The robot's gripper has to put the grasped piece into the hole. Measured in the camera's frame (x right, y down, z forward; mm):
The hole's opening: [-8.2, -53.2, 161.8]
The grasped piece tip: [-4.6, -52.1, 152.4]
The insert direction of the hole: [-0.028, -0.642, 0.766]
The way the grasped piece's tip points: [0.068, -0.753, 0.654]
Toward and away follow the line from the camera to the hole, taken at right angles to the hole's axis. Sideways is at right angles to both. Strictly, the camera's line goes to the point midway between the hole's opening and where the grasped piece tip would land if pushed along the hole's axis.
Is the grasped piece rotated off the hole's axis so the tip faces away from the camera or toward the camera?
Toward

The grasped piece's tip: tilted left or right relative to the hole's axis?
Right

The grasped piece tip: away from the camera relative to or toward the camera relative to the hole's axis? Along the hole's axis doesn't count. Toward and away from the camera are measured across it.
Toward

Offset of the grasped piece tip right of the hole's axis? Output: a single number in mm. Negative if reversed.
3
